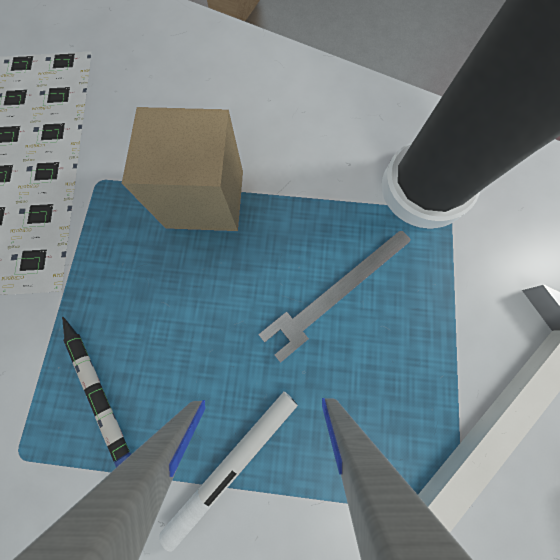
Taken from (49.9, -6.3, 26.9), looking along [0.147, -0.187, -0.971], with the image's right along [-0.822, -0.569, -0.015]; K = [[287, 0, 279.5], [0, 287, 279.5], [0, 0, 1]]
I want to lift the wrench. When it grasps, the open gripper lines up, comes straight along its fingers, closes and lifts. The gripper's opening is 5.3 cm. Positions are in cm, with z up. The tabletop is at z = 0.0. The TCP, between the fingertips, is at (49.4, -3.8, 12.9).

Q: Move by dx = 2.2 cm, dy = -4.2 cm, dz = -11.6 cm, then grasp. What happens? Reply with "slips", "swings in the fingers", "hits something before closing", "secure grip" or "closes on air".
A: closes on air
